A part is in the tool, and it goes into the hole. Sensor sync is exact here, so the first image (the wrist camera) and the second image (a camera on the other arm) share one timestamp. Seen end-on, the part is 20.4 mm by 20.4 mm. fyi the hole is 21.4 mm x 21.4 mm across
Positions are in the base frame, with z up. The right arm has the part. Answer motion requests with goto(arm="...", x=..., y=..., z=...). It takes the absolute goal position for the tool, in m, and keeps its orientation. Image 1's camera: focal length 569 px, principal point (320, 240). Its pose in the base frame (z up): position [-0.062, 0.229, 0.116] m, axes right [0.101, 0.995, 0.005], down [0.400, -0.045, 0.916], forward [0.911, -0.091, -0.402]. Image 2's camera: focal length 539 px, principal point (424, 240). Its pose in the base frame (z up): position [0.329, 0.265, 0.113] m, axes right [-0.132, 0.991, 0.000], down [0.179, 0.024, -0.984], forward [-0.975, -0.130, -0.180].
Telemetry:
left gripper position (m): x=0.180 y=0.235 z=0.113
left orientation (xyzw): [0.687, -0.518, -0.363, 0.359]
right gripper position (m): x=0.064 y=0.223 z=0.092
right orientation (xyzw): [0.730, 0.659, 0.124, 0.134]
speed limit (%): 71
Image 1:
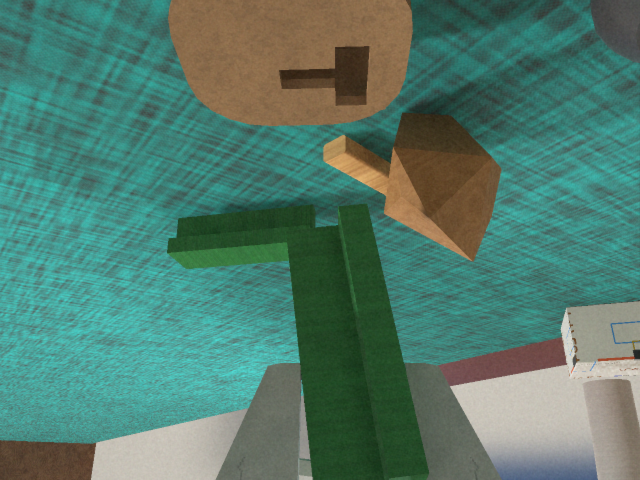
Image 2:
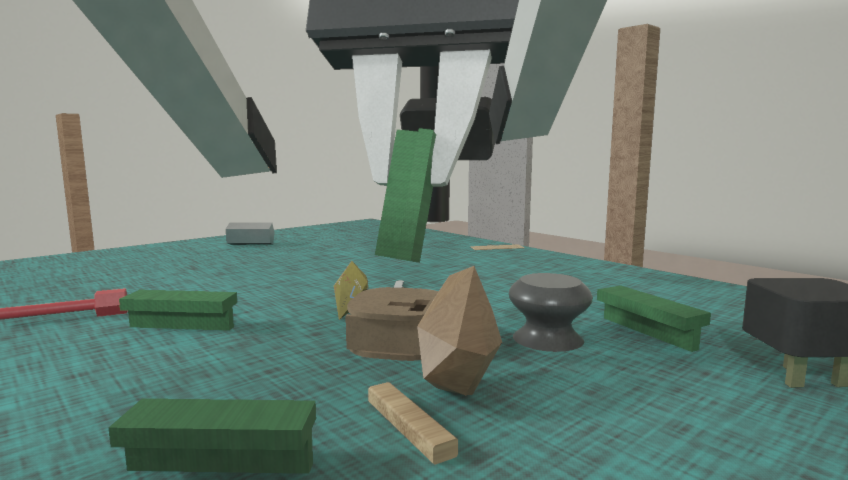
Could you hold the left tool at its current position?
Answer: goto(arm="left", x=0.180, y=0.235, z=0.113)
